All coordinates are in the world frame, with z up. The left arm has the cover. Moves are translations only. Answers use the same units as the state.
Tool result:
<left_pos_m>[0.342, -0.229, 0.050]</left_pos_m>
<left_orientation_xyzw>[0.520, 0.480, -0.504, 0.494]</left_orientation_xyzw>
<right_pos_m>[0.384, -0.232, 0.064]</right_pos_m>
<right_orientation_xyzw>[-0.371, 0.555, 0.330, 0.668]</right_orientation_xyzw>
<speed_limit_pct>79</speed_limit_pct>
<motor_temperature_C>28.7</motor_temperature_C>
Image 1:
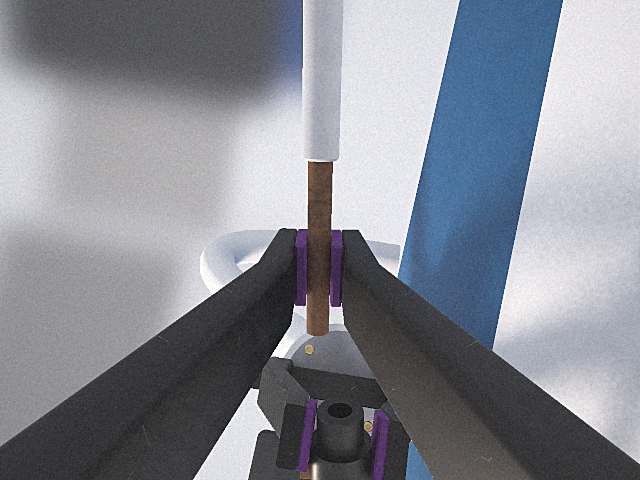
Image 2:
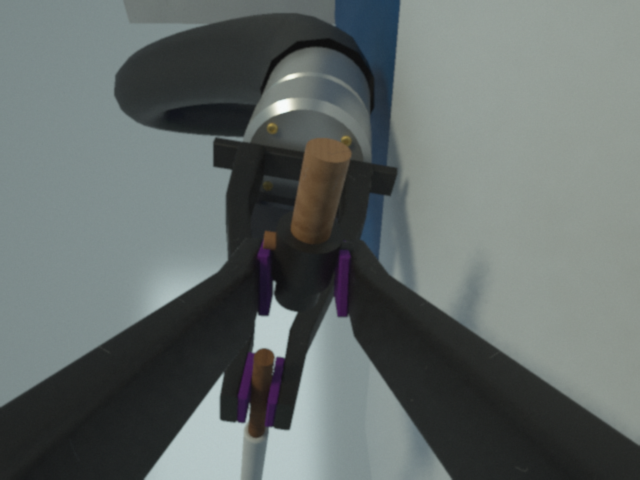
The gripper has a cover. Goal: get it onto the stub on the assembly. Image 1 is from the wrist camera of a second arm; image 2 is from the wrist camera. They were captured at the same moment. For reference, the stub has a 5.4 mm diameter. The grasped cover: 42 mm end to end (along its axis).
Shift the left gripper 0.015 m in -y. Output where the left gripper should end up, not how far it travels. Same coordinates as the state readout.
[0.342, -0.244, 0.050]
